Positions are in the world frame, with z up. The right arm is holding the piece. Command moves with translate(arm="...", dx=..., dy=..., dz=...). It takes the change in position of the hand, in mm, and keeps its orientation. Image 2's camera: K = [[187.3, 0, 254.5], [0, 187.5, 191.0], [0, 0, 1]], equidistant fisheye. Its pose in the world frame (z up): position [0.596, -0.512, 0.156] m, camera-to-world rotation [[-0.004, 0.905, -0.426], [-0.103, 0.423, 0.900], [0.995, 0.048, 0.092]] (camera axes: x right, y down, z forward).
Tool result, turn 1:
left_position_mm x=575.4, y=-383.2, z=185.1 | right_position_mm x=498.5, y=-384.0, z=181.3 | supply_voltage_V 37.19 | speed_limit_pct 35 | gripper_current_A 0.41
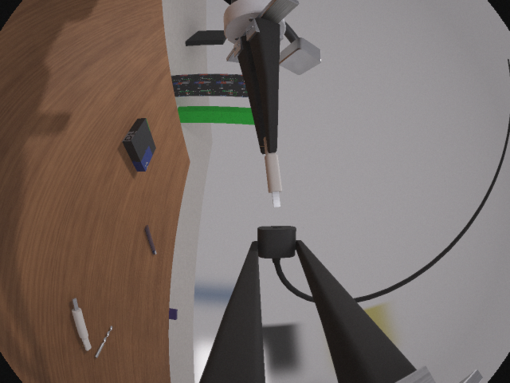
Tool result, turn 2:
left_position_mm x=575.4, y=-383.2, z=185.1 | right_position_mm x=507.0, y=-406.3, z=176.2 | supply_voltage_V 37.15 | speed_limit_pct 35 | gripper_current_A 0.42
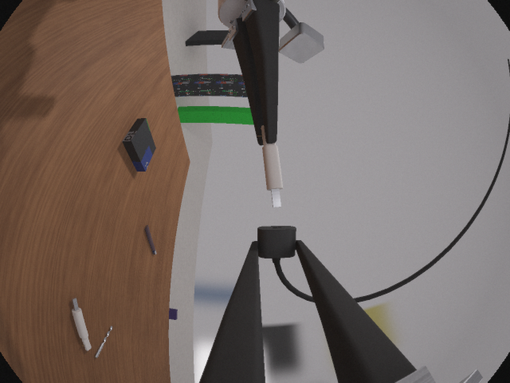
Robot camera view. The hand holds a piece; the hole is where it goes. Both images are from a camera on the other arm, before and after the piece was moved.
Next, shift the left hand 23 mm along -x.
translate(arm="left", dx=-23.0, dy=0.0, dz=0.0)
